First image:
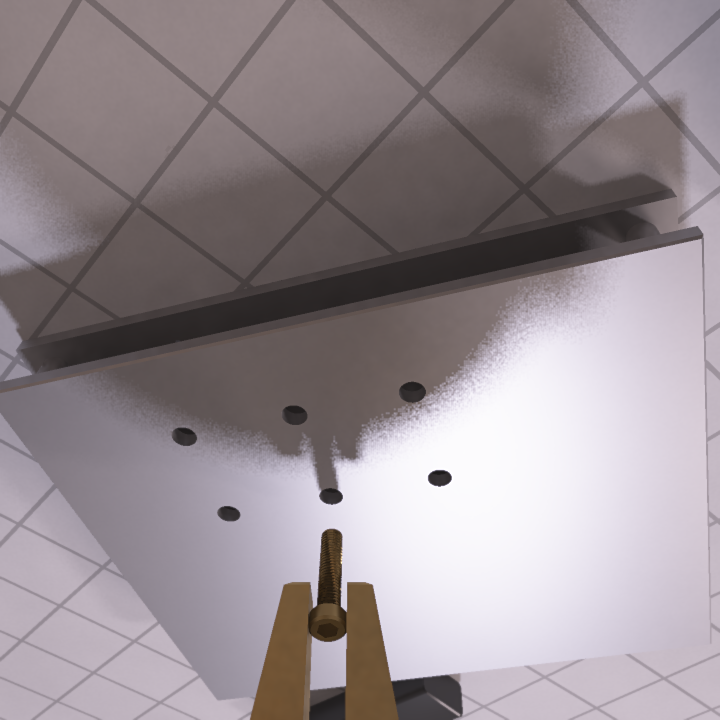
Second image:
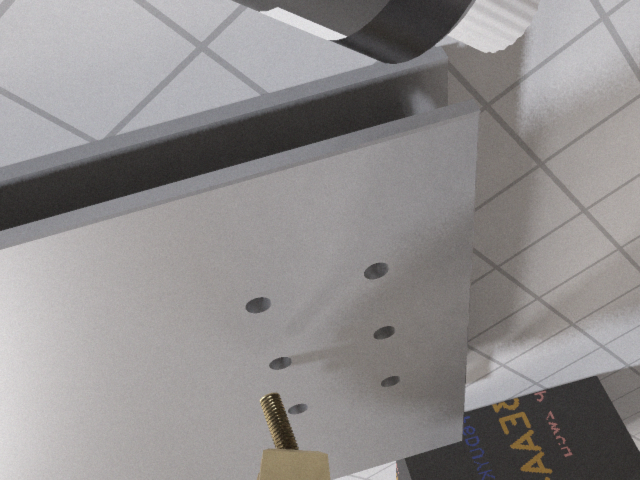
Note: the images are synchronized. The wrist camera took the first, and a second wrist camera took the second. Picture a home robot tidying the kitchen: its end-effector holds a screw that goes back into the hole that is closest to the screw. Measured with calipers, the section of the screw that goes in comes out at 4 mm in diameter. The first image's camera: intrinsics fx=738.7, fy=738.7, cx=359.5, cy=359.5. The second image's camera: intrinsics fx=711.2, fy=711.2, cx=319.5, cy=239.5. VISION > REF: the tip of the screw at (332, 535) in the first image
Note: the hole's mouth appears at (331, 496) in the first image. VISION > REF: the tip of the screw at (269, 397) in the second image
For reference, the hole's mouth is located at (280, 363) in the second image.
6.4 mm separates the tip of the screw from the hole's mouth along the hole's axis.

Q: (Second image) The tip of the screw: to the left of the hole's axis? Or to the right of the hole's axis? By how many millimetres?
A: 3 mm left
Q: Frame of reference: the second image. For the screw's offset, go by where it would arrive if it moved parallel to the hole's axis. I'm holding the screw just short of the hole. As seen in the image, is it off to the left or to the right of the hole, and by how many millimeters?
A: To the left, 3 mm
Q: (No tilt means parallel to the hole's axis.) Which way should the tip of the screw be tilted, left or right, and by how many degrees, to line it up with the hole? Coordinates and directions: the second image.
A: Right, 6 degrees
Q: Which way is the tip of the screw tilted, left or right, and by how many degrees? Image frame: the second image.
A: Left, 6 degrees
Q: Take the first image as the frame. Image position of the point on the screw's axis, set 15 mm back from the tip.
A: (329, 601)
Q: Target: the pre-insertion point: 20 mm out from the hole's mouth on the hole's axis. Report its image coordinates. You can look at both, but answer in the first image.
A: (321, 587)
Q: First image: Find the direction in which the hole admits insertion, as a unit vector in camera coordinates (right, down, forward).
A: [0.04, -0.60, 0.80]
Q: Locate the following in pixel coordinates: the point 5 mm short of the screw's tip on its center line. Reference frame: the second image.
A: (278, 422)
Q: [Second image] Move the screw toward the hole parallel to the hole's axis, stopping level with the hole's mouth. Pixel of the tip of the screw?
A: (262, 367)
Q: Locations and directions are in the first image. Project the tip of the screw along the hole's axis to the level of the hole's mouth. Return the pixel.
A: (334, 509)
